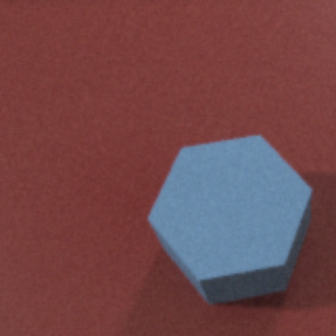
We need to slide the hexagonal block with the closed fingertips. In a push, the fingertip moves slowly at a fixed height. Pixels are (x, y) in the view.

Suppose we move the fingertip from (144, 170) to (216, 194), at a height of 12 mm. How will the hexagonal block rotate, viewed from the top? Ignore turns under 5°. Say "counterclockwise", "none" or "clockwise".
clockwise

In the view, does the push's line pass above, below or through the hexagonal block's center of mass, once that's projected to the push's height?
Above it

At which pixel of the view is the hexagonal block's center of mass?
(234, 220)

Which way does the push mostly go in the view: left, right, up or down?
right
